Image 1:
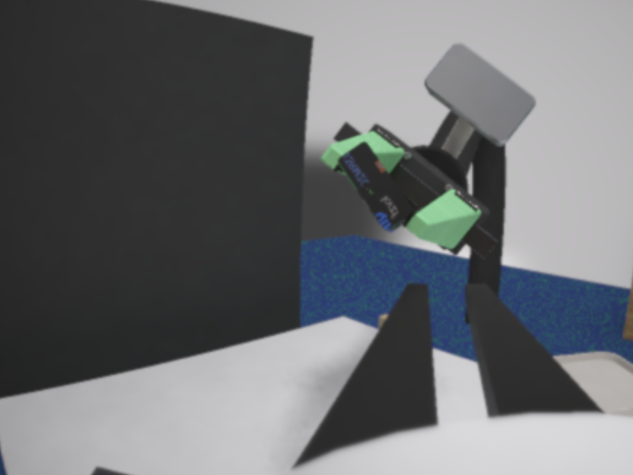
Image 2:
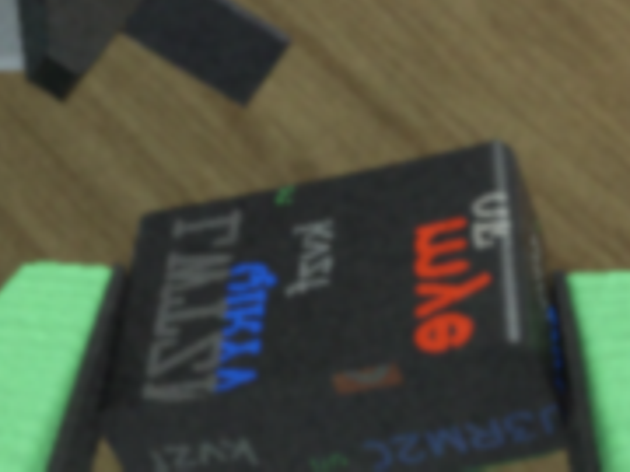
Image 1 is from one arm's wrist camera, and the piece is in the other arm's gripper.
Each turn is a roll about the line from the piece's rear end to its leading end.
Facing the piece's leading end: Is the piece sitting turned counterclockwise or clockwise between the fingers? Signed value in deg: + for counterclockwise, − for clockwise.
-17
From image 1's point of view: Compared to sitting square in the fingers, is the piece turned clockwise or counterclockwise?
clockwise
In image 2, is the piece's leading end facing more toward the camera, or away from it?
away
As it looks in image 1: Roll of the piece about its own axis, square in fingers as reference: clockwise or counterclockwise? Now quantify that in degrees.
clockwise, 17 deg
